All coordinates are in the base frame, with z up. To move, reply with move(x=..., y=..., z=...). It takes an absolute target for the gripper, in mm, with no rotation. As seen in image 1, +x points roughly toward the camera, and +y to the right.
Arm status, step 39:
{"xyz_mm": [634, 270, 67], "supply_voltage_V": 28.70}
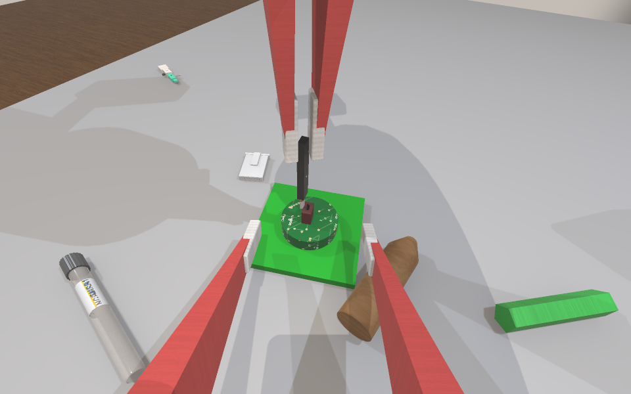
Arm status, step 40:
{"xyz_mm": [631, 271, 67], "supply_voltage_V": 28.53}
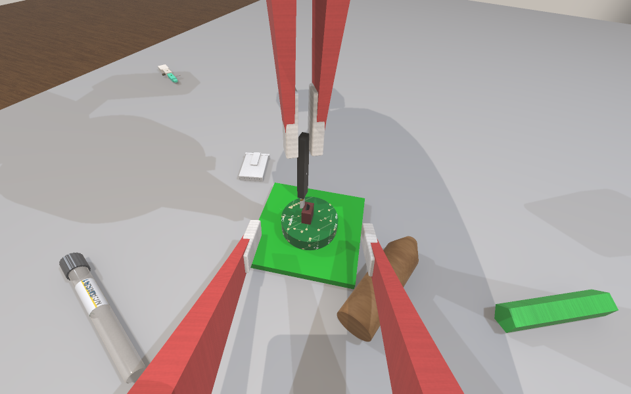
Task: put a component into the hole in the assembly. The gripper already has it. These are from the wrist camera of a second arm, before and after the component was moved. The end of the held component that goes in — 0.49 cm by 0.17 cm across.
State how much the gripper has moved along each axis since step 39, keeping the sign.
[-3, 1, 0]

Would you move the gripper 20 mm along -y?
move(x=631, y=251, z=67)
